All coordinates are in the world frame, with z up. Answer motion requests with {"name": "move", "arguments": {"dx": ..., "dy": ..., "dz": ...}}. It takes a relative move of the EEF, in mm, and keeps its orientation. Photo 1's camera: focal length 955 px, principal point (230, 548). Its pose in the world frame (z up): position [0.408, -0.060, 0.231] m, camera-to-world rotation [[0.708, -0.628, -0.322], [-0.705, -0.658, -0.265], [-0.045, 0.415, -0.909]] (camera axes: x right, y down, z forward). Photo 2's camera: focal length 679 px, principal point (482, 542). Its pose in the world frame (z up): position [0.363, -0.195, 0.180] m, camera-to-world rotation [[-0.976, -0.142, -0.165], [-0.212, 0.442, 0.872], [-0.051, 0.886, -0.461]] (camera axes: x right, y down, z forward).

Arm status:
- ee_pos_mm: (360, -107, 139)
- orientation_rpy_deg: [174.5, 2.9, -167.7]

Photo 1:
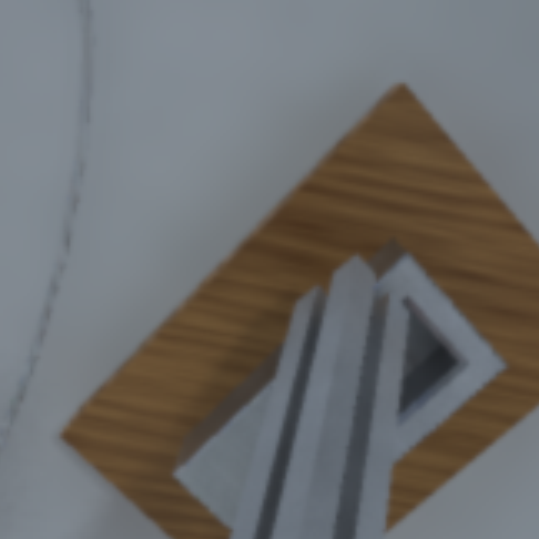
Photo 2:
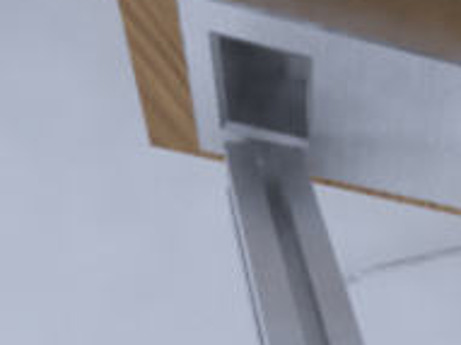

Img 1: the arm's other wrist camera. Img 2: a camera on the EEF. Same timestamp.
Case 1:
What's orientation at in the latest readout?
[174.5, 2.9, -167.7]

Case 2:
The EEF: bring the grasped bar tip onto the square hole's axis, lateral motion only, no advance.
{"name": "move", "arguments": {"dx": -1, "dy": -16, "dz": 0}}
